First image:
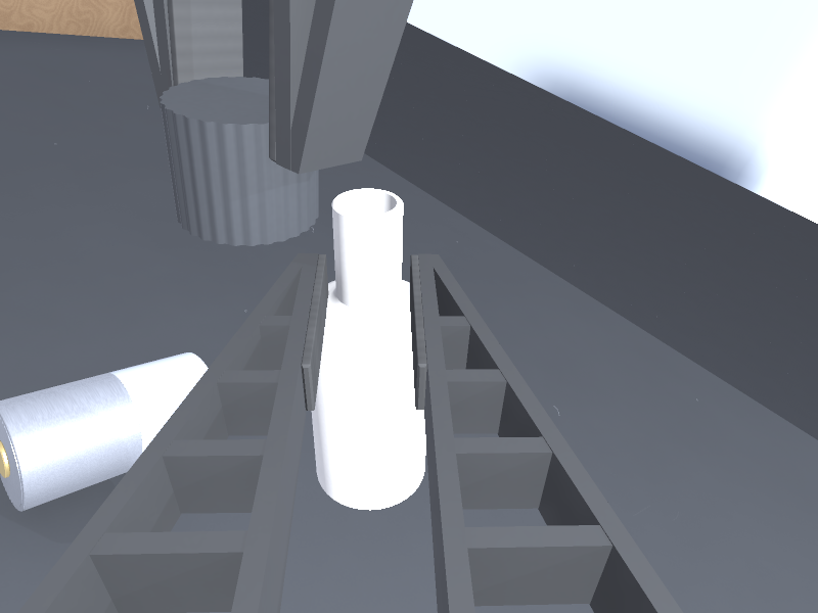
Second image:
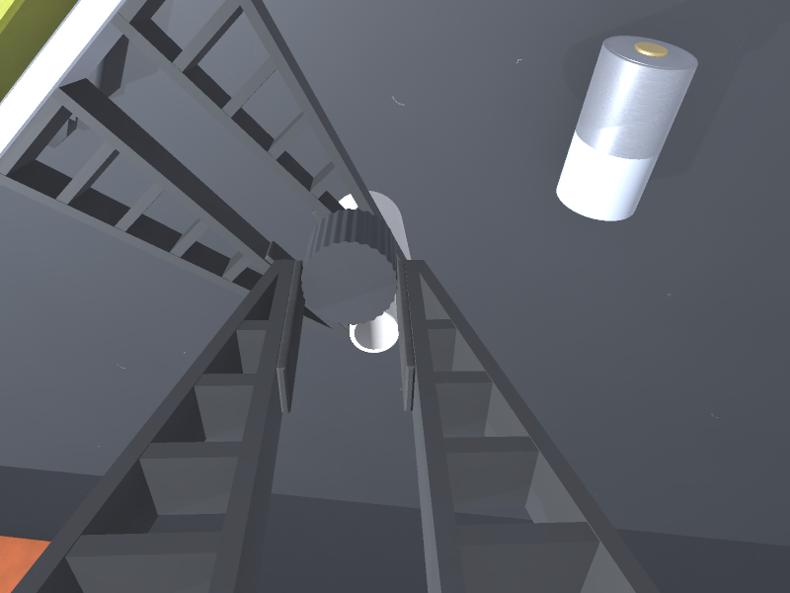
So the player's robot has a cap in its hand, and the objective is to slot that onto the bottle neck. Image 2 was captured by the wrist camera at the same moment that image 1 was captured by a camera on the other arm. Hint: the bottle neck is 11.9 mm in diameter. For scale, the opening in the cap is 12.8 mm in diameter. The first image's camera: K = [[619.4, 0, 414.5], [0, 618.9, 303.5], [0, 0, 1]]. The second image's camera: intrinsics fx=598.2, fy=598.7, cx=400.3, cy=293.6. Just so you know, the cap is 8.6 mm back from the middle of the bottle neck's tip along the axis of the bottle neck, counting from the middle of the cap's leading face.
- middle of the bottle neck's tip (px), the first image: (367, 202)
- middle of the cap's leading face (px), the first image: (249, 211)
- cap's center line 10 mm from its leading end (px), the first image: (244, 136)
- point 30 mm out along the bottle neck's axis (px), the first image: (365, 5)
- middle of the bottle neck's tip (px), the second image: (374, 332)
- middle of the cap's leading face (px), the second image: (352, 248)
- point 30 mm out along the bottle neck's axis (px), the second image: (381, 417)
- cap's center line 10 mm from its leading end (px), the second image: (350, 272)
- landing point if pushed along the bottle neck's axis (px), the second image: (352, 231)
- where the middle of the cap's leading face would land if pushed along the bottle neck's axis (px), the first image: (256, 269)
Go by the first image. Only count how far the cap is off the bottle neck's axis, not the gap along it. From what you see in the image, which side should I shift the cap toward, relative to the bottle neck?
The right
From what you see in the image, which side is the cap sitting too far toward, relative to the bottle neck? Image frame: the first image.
The left
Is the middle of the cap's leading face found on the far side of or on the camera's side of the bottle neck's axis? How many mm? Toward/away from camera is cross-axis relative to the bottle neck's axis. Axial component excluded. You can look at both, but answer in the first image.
camera's side, 20 mm
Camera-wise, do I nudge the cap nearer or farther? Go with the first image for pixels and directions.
farther
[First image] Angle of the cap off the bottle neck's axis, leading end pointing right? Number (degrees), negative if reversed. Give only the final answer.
-3
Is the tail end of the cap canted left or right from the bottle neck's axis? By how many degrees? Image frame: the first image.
right, 3°
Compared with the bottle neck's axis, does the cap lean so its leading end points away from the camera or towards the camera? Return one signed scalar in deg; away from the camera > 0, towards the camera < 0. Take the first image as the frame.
1
